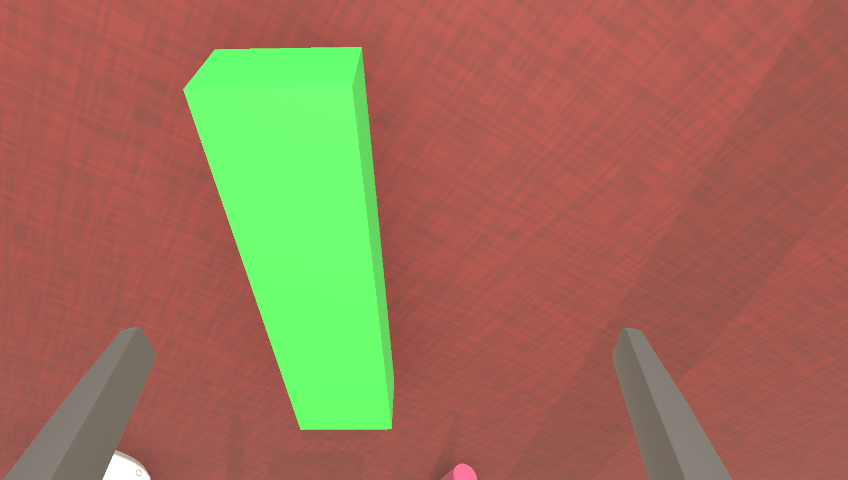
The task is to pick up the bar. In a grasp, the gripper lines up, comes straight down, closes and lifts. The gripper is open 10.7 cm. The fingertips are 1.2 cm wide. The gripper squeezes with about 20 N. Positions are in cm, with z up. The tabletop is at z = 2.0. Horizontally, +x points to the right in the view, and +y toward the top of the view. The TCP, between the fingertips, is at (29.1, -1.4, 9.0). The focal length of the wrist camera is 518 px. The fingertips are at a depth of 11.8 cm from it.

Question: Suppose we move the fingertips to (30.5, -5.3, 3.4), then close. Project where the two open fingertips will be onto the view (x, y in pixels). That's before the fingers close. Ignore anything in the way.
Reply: (290, 282) and (587, 282)

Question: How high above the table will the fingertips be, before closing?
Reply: 1.4 cm

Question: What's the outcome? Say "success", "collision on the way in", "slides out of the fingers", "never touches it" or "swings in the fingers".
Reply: collision on the way in

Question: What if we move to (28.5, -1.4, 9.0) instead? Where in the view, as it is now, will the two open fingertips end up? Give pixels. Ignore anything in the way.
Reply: (121, 340) and (590, 340)

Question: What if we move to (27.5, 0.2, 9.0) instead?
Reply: (48, 293) and (562, 293)

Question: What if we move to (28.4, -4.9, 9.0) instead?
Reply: (169, 419) and (562, 420)

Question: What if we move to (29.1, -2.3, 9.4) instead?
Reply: (156, 379) and (611, 379)
